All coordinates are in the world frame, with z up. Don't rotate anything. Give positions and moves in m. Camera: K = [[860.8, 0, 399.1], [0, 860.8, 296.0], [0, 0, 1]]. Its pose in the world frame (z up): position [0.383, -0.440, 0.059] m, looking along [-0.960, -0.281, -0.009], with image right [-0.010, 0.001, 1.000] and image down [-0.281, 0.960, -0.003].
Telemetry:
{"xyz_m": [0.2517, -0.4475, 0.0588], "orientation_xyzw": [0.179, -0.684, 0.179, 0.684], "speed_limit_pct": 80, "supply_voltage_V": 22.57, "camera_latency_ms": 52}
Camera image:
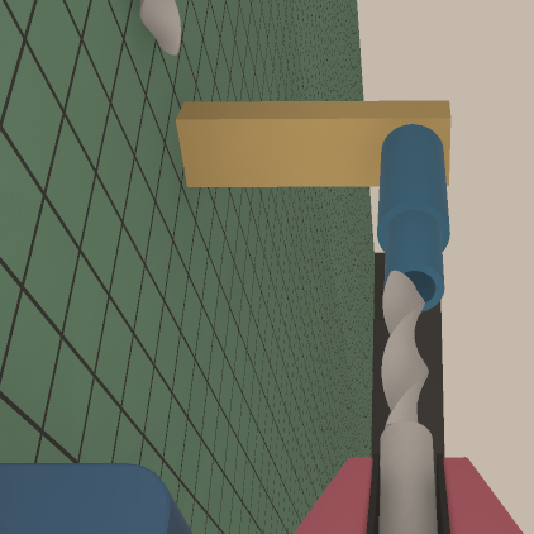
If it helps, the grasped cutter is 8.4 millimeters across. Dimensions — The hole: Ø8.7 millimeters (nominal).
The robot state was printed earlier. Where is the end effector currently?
[0.2517, -0.4475, 0.0588]

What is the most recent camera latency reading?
52 ms

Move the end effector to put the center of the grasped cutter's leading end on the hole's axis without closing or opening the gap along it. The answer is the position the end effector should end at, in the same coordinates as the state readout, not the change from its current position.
[0.2509, -0.4469, 0.0610]
